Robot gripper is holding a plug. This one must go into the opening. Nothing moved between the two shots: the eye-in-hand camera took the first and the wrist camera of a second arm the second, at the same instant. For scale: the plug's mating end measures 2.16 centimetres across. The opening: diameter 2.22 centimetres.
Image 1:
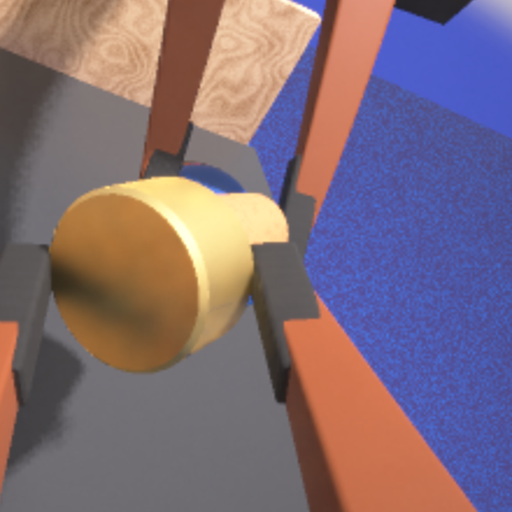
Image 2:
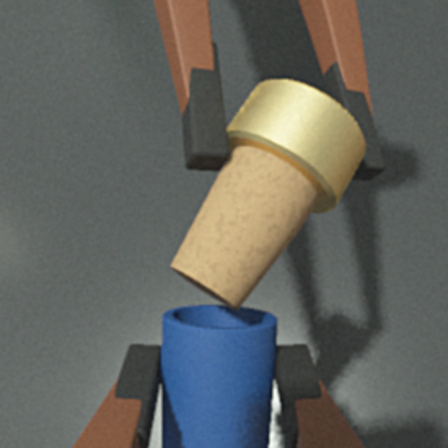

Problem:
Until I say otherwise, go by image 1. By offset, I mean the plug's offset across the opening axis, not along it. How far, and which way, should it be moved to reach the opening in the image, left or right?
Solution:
6 mm left
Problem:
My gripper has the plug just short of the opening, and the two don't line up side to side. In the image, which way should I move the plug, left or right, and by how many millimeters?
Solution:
Left, 6 mm
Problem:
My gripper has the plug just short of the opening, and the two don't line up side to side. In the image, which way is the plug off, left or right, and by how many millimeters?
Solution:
Right, 6 mm
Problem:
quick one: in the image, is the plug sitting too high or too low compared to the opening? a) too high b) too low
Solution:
a
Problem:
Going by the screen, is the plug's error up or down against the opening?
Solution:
The error is up on the screen.
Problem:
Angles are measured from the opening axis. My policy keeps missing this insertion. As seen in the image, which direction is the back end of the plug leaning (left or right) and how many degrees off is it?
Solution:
Left, 34 degrees
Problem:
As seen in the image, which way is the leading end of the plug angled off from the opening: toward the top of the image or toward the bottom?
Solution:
top
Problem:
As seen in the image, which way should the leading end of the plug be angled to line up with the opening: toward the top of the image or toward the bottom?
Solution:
bottom
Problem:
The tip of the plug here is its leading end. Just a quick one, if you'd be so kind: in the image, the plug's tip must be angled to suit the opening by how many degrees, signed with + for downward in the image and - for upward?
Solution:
+4°
